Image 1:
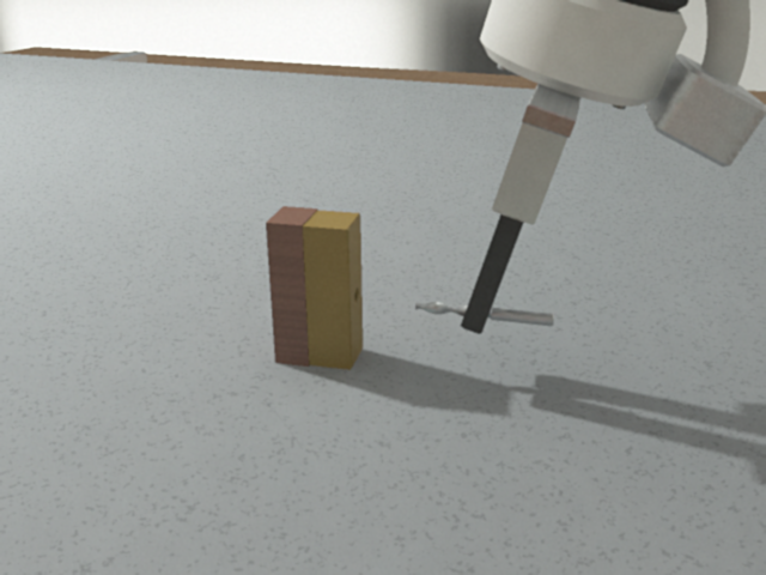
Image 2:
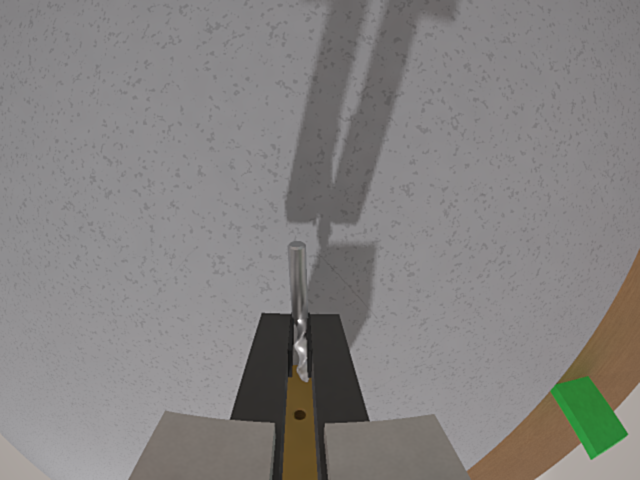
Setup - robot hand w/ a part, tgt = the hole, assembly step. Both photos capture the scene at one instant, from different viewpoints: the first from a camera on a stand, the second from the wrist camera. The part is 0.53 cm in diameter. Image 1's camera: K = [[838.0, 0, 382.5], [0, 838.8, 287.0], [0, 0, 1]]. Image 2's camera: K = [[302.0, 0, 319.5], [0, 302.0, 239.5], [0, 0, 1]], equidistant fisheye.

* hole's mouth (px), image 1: [356, 295]
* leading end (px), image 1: [415, 305]
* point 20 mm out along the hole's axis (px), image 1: [402, 299]
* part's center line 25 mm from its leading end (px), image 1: [474, 311]
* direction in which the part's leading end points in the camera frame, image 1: [-0.98, -0.10, 0.18]
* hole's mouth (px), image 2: [299, 414]
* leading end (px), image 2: [303, 377]
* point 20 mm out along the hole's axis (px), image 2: [298, 389]
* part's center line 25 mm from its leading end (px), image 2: [300, 331]
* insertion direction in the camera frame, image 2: [-0.02, 0.90, 0.43]
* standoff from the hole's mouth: 26.4 mm
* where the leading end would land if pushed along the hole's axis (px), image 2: [304, 411]
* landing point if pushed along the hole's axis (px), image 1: [355, 300]

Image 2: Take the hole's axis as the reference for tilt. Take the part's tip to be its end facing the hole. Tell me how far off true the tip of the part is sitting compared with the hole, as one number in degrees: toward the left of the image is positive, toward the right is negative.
-2°

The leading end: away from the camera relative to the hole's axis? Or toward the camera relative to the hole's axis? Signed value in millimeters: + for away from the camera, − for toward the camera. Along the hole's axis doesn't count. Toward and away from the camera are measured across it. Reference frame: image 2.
+1.3

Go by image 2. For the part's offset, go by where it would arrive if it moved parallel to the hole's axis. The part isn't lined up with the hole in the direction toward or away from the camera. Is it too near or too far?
Too far

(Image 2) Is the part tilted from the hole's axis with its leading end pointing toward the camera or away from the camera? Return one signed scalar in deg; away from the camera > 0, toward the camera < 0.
-1

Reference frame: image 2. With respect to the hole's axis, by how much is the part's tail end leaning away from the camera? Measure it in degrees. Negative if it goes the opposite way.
+1
